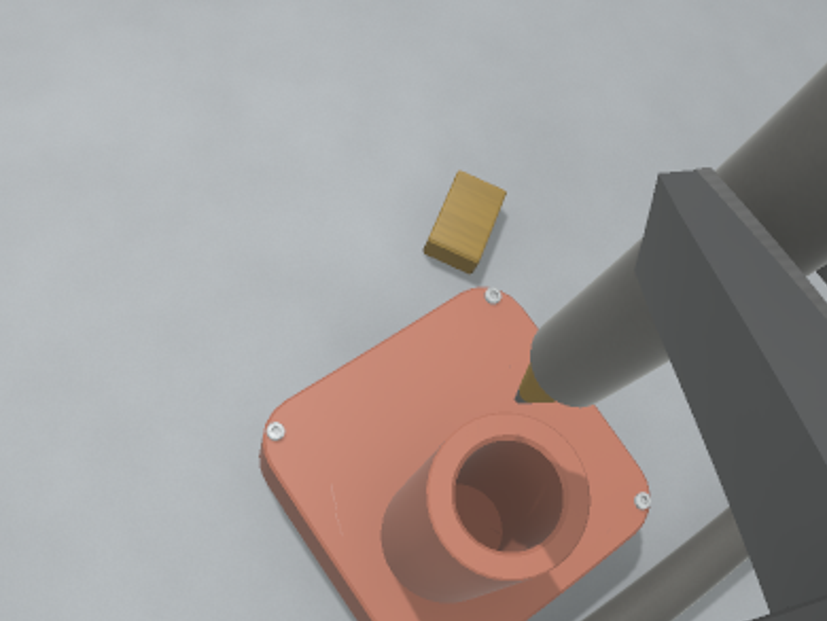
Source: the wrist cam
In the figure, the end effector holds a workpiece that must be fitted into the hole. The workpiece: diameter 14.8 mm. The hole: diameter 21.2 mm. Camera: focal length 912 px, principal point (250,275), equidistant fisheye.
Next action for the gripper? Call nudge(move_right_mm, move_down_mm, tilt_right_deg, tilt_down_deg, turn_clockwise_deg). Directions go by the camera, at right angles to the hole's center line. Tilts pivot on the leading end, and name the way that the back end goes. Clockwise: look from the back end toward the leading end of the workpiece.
nudge(0.4, 15.3, -2, -4, 0)

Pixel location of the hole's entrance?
(511,494)

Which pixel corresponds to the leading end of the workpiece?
(518,399)

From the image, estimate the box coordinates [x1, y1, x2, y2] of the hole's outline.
[455, 439, 564, 551]

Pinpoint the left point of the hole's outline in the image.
(455,496)

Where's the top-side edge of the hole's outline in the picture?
(506,439)

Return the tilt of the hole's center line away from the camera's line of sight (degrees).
21°

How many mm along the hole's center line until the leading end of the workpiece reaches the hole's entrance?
9.7 mm

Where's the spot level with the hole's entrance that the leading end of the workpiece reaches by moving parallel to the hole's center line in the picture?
(502,414)

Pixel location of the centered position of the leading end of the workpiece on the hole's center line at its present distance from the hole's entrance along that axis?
(528,483)
